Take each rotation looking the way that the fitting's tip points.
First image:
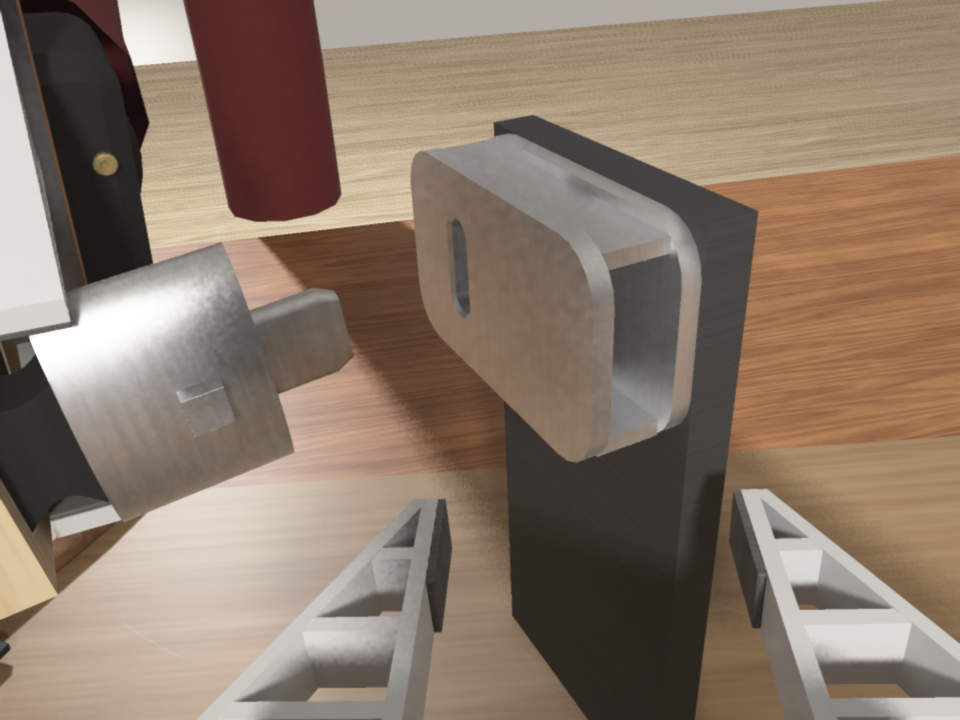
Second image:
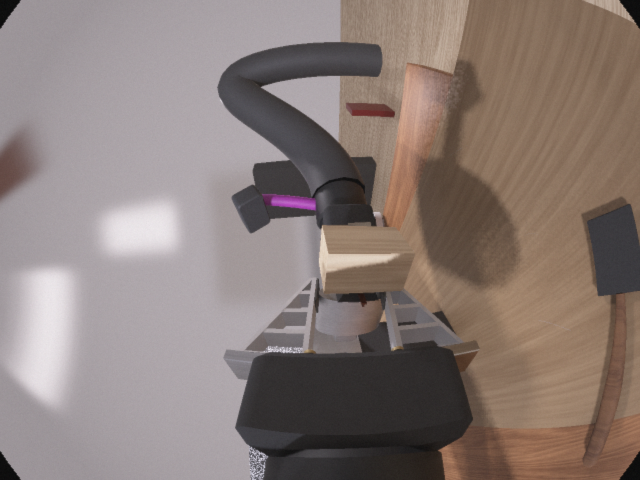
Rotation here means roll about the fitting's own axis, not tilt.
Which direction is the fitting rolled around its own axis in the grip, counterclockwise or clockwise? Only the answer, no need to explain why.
counterclockwise
